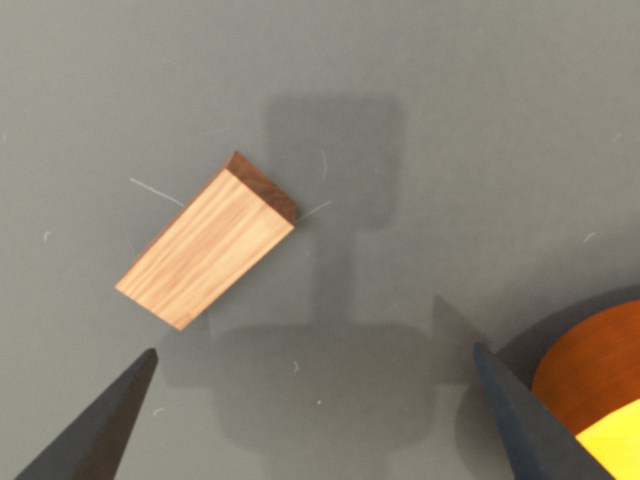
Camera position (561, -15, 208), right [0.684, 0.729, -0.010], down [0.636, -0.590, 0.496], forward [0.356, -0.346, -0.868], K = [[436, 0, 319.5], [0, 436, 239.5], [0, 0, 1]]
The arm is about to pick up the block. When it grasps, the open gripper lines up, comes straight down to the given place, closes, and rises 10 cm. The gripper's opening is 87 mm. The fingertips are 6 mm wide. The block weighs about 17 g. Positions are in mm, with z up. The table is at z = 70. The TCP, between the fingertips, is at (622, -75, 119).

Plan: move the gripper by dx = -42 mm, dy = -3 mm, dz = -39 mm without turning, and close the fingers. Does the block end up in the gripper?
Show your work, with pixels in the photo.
Open fingertips: (86, 200) and (355, 193)
Their height above the table: 10 mm
Way in: clear.
The fingers overlap it by 8 mm from their tips.
They meet a corner or a slope.
That's too steep for friction to hold.
Answer: No

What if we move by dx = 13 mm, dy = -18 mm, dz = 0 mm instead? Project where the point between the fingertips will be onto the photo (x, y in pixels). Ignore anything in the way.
(299, 405)

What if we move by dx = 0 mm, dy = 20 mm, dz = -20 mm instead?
(363, 270)
